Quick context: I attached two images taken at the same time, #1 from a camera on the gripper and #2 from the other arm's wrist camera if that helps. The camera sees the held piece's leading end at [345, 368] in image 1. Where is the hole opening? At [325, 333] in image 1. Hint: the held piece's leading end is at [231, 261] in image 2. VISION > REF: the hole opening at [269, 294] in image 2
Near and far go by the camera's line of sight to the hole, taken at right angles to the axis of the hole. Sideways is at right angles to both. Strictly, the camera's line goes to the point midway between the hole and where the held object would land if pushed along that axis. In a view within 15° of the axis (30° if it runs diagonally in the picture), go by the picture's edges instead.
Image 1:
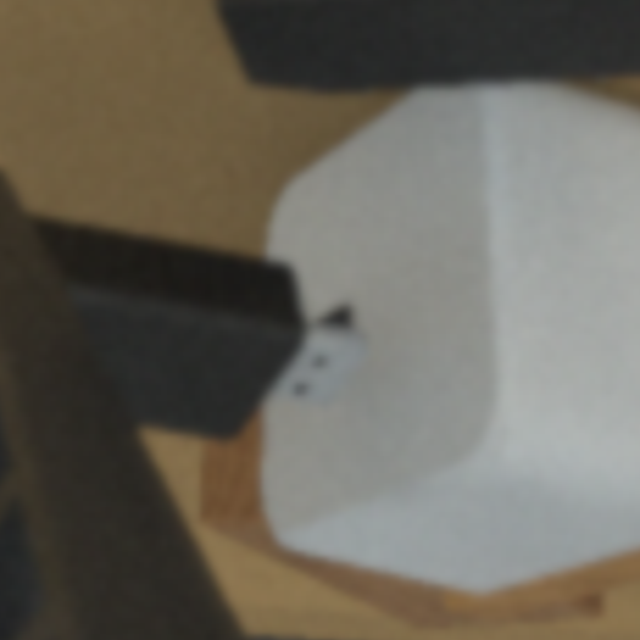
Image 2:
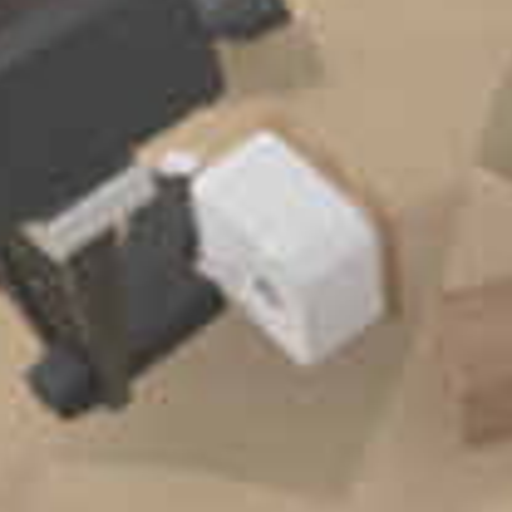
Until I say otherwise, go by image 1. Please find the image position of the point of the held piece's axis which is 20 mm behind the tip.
[106, 326]

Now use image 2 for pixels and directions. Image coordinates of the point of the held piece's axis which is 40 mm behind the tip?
[64, 384]

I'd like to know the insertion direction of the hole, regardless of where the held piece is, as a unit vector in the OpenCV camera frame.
[0.75, -0.51, 0.43]

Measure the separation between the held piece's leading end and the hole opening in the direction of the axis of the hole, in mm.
3 mm

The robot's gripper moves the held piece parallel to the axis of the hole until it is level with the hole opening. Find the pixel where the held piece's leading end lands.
[242, 253]

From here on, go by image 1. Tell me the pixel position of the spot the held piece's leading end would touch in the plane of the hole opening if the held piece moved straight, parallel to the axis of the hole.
[376, 376]

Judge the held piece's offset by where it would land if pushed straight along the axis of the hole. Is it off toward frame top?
No

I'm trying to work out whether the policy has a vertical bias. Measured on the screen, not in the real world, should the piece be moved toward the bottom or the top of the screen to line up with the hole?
Top

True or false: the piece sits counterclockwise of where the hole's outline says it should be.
True.

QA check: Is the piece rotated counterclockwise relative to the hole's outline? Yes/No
Yes

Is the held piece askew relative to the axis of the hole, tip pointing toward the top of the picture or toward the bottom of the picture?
up

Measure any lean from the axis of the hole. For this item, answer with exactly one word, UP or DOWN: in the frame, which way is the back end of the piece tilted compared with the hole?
DOWN

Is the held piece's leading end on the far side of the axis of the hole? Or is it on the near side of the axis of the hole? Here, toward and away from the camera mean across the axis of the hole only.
near side

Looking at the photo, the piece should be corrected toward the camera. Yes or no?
No
